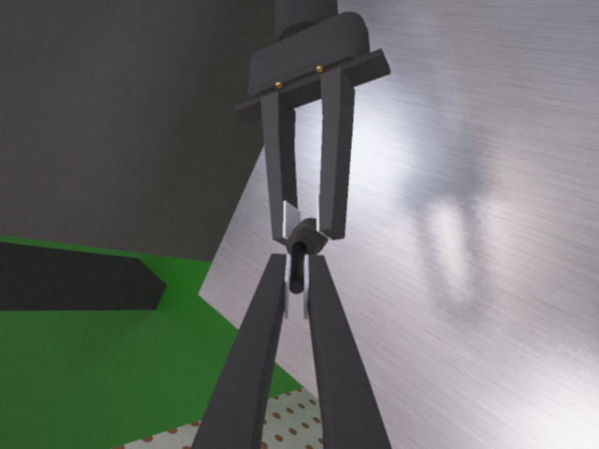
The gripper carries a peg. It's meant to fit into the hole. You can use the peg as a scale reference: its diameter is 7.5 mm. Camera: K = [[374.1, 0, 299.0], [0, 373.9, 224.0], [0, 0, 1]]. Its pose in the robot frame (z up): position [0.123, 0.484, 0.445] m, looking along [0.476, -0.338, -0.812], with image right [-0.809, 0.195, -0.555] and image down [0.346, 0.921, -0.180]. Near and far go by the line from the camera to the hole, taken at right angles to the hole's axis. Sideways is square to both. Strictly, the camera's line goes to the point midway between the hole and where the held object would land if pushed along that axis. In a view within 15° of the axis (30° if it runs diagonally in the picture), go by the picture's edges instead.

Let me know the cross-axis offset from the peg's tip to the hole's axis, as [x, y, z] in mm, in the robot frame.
[-0.6, 1.0, -0.6]

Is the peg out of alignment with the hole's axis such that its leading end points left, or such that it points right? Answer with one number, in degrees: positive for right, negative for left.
-17

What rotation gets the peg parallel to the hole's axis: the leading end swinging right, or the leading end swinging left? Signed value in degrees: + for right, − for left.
+17
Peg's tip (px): [297, 247]
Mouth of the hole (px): [300, 247]
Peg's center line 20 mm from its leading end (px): [297, 263]
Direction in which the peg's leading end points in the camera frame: [0.01, -0.40, 0.92]
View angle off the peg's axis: 27°
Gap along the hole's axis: 0.001 m
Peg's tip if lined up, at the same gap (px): [299, 248]
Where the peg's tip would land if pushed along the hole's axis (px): [298, 246]
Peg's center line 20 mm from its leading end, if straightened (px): [284, 262]
